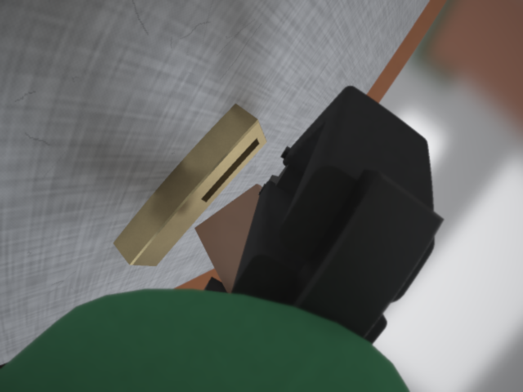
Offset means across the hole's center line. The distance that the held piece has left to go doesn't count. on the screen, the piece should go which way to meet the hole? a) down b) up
b
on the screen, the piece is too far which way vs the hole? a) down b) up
a
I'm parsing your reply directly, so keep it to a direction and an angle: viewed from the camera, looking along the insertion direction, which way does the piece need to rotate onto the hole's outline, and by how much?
clockwise 13°
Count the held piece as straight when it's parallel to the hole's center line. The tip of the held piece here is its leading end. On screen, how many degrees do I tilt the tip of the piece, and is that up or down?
18°, down
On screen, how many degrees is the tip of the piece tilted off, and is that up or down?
18°, up
